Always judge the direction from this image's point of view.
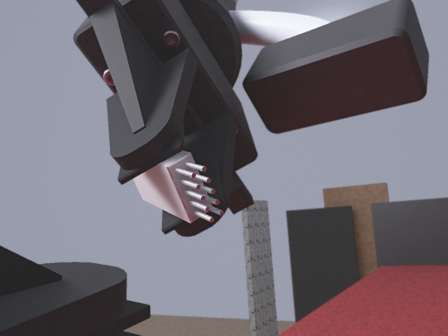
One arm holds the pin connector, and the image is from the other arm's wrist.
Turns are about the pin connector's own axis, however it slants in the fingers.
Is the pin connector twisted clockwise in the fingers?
yes

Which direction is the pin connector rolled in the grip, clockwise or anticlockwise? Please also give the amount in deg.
clockwise, 14°
